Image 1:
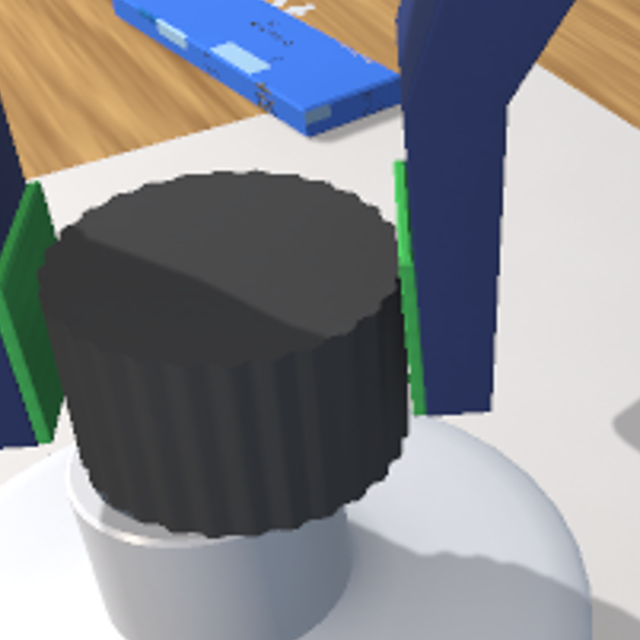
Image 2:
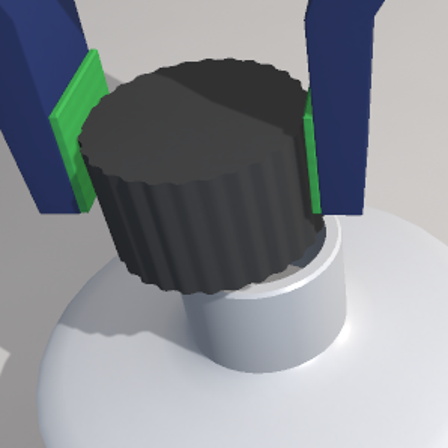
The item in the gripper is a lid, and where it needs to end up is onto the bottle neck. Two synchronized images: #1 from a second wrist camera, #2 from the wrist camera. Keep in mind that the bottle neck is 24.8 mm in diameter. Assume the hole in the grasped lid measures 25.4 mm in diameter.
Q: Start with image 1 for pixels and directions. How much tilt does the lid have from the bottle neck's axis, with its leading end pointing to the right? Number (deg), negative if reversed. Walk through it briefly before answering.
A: Leading end at (247, 424)
10 mm back along its center line: (235, 337)
If it were straight, that would be at (230, 336)
The difference has a component of 5.1 px to the right
At about 11.72 px/mm, that's 5.1 / 11.72 = 0.4 mm
Its back end leans asin(0.4 / 10) = 2° that way, so its leading end points to the left
=> -2

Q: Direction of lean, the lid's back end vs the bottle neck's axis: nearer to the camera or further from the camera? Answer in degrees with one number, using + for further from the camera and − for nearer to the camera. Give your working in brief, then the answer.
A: Leading end at (247, 424)
10 mm back along its center line: (235, 337)
If it were straight, that would be at (230, 336)
The difference has a component of 1.2 px nearer to the camera
At about 6.59 px/mm, that's 1.2 / 6.59 = 0.2 mm
Its back end leans asin(0.2 / 10) = 1° that way, so its leading end points further from the camera
=> -1
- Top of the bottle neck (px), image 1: (201, 449)
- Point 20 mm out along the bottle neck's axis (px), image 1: (159, 269)
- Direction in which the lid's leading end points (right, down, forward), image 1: [-0.04, 0.75, 0.66]
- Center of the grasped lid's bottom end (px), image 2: (222, 221)
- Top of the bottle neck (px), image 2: (256, 235)
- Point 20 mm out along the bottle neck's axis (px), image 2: (238, 121)
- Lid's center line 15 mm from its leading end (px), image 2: (200, 134)
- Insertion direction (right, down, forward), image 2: [0.00, 0.76, 0.65]
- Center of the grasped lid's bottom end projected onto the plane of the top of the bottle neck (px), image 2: (224, 235)
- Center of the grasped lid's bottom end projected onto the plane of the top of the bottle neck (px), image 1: (252, 446)
